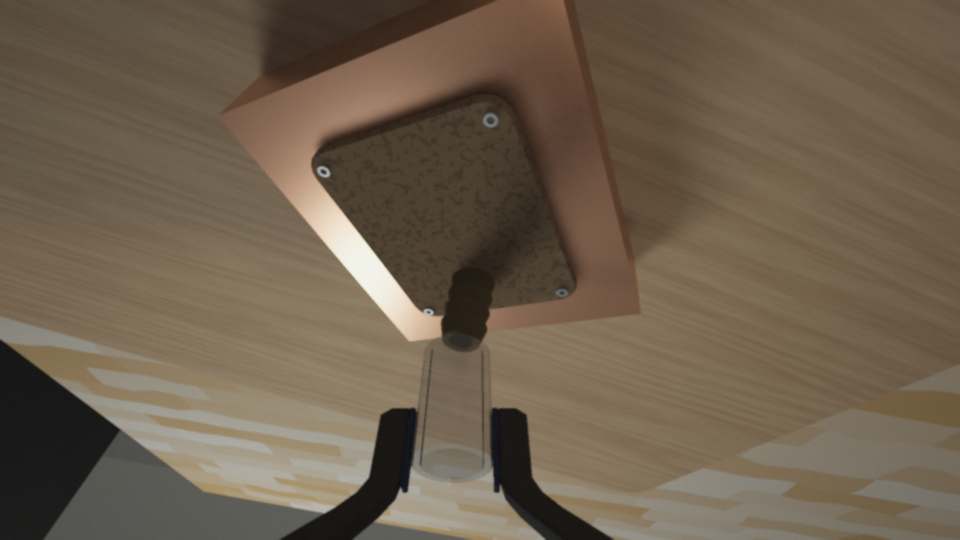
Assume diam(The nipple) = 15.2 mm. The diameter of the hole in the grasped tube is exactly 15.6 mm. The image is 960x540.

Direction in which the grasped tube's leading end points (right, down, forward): [0.00, -0.65, 0.76]
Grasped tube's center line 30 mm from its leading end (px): (452, 451)
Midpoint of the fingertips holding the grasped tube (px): (454, 411)
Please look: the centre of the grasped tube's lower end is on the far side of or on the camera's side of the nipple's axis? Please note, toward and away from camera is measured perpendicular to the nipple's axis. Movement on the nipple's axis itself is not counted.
Camera's side
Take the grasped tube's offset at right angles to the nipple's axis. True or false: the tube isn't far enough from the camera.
True
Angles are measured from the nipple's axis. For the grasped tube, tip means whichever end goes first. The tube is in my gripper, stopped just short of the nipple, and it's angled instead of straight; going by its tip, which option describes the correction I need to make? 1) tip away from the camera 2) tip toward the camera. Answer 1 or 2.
2
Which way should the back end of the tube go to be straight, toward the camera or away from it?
Away from the camera, by 8°.
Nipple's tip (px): (460, 341)
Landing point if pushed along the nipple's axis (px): (460, 338)
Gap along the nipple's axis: 6.1 mm
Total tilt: 11°
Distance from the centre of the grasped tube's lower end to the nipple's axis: 1.8 mm
